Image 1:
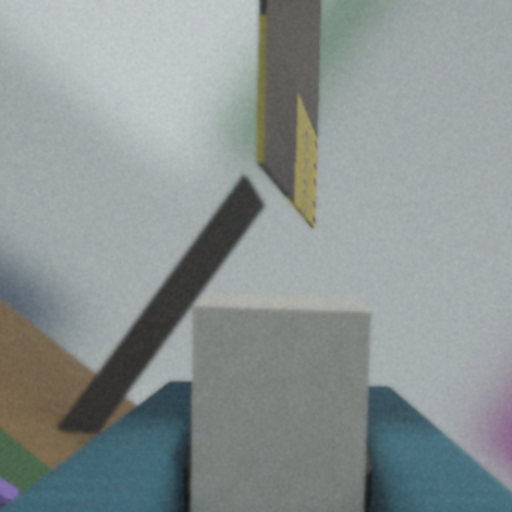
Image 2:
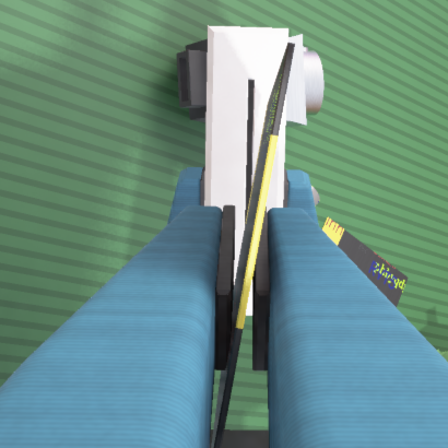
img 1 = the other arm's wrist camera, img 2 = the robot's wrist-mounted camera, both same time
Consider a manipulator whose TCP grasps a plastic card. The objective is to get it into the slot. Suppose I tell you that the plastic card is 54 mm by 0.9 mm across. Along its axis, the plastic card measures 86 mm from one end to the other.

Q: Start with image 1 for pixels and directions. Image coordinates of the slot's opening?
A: [290, 294]
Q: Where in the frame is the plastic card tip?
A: [293, 204]
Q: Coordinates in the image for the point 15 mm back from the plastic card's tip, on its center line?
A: [295, 102]
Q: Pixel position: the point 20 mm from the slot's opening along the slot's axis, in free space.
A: [293, 167]
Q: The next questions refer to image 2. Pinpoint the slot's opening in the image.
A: [248, 186]
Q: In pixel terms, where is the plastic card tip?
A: [248, 216]
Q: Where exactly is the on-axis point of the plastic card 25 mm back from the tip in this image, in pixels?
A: [248, 225]
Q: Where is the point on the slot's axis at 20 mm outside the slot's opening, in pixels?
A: [248, 192]
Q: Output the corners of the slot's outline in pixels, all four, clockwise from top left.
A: [248, 81], [254, 82], [249, 288], [243, 288]
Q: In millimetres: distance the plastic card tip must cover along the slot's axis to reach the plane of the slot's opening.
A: 13 mm
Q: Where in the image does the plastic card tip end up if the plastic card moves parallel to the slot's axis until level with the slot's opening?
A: [248, 210]
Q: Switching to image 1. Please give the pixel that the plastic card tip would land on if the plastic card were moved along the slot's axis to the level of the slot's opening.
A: [290, 294]
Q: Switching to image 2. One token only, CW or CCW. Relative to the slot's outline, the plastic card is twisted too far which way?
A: CW
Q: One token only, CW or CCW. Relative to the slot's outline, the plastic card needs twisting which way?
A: CCW
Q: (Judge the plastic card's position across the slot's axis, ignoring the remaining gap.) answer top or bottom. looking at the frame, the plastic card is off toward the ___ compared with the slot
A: bottom
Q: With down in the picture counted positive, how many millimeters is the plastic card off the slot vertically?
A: 6 mm
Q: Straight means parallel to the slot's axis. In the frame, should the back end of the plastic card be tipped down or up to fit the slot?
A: down
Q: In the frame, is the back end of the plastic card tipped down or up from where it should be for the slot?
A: up
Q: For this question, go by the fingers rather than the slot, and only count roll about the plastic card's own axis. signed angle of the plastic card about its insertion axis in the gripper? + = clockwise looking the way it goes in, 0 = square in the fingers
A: +9°
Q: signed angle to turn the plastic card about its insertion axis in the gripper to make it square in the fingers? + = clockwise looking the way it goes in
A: -9°
